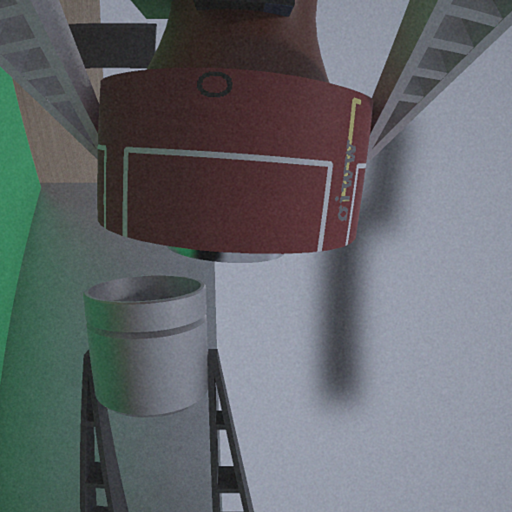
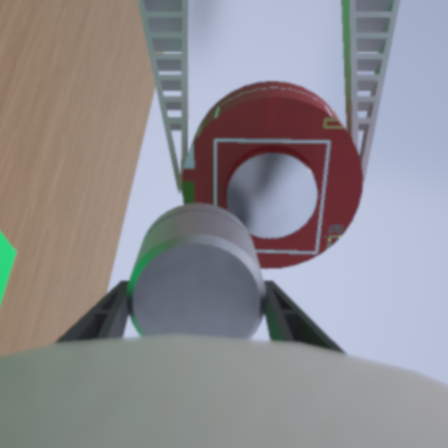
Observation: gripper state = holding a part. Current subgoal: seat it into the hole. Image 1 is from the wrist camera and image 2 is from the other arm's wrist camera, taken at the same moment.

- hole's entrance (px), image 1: (144, 286)
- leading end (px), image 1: (225, 244)
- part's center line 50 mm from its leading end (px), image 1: (242, 26)
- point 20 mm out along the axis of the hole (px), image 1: (140, 214)
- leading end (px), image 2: (271, 197)
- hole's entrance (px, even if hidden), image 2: (197, 258)
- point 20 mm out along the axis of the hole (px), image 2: (198, 238)
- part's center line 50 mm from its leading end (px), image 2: (267, 152)
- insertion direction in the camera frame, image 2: [0.00, 0.37, -0.93]
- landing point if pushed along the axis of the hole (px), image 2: (277, 207)
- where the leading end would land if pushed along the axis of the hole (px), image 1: (226, 300)
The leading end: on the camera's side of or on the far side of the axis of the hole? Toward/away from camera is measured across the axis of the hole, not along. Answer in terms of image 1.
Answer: camera's side
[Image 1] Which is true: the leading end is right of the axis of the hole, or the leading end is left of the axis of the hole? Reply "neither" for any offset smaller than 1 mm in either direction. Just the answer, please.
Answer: right
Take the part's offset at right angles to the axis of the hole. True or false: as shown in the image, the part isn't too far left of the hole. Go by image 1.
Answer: True
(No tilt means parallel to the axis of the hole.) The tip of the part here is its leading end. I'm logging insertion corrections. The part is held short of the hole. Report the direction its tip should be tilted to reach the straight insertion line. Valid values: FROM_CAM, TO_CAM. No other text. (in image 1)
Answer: TO_CAM
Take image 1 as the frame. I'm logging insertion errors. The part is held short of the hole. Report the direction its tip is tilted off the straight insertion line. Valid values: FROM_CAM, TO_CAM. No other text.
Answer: FROM_CAM
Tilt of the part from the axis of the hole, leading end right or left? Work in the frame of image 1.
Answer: left
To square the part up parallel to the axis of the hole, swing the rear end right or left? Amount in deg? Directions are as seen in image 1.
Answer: left, 4°
